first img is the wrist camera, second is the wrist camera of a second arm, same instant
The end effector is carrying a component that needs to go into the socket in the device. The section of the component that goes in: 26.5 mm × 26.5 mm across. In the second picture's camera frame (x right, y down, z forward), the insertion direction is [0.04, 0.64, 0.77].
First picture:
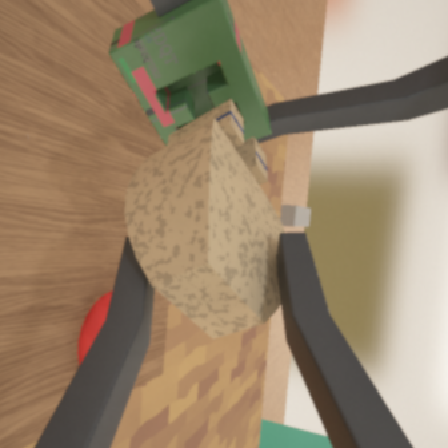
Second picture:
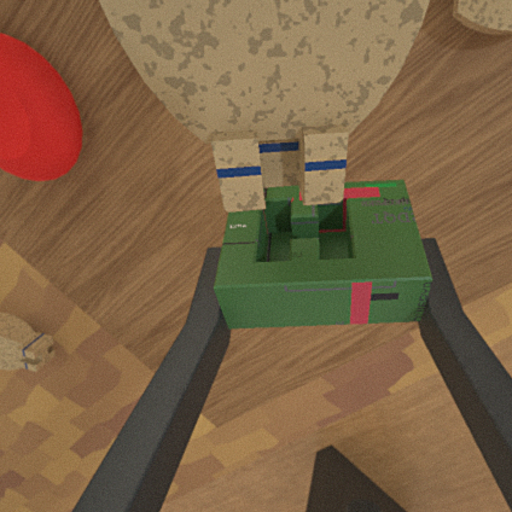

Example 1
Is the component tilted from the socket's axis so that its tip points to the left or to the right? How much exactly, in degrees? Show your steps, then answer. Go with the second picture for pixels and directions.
Tip at (279, 176)
30 mm back along its center line: (270, 36)
If it were straight, that would be at (260, 38)
The difference has a component of 9.3 px to the right
At about 5.33 px/mm, that's 9.3 / 5.33 = 1.7 mm
Its tail end leans asin(1.7 / 30) = 3° that way, so its tip points to the left
Final answer: left, 3°
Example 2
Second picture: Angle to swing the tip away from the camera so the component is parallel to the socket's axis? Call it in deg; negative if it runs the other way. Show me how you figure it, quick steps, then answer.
If it were straight, the component would be seen about 57° from end-on
It's seen about 58° from end-on
Its tail end leans 58 - 57 = 1° further from the camera, so its tip points nearer to the camera
Final answer: 1
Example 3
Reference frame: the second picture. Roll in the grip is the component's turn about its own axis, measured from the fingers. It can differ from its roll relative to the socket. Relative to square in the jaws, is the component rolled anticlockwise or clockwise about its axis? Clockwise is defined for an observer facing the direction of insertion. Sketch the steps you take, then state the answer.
Across its tip, its midline runs from (227, 180) to (328, 172)
Square in the fingers, that would run from (234, 166) to (326, 187)
So it's rolled about 31° anticlockwise
Final answer: anticlockwise
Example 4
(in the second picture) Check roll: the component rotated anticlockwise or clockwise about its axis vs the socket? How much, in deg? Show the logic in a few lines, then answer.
Across its tip, its midline runs from (227, 180) to (328, 172)
Matched to the socket, that would run from (227, 176) to (329, 176)
So it's rolled about 9° anticlockwise
Final answer: anticlockwise, 9°
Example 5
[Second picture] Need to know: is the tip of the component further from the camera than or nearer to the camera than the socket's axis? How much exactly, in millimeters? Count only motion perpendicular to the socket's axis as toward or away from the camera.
nearer, 4.8 mm
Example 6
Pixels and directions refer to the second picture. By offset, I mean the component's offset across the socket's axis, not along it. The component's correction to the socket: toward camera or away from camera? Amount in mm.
Away from camera, 4.8 mm.
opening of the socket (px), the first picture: (200, 107)
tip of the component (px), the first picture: (218, 143)
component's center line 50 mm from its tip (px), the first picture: (214, 237)
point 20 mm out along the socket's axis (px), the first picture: (200, 137)
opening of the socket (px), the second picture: (304, 226)
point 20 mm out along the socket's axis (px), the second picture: (299, 166)
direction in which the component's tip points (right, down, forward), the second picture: [-0.02, 0.66, 0.75]
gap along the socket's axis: 20.7 mm
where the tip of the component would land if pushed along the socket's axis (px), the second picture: (287, 238)
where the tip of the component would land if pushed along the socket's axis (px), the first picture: (217, 113)
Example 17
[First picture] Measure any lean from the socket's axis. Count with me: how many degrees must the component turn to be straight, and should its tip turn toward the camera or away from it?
2 degrees, toward the camera.
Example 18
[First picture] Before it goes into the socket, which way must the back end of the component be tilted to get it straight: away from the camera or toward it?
The back end must be tilted 2° away from the camera.
